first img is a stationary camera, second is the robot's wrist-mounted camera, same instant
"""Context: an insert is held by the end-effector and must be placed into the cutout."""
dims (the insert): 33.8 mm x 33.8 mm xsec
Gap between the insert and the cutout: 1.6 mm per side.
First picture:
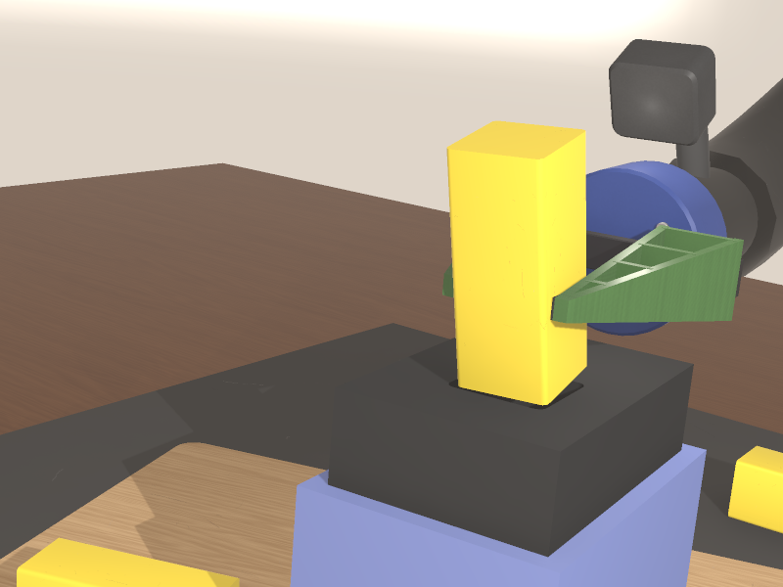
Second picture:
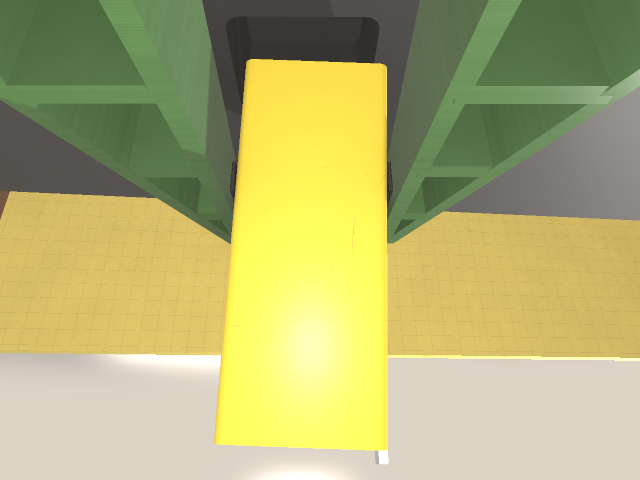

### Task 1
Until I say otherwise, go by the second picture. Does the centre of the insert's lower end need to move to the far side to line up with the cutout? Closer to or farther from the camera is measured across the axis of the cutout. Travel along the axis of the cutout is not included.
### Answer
no

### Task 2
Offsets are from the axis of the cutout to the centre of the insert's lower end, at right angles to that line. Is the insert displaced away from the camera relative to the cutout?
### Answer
Yes

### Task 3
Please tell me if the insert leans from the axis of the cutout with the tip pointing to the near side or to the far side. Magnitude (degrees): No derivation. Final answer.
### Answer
near side, 11°

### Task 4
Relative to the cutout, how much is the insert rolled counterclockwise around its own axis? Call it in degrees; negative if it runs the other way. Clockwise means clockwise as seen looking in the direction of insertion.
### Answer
0
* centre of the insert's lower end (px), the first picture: (523, 375)
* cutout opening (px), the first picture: (516, 384)
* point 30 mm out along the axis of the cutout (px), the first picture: (526, 301)
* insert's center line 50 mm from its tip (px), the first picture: (519, 239)
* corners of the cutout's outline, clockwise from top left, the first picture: (444, 384), (494, 361), (587, 384), (542, 410)
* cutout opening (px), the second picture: (303, 76)
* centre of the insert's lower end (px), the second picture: (316, 100)
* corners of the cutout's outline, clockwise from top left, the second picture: (223, 16), (381, 17), (364, 122), (244, 121)
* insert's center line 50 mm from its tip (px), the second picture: (308, 282)
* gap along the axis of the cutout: 5.1 mm
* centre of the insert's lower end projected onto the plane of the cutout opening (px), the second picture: (316, 85)
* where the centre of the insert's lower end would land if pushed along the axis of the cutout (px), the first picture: (521, 389)
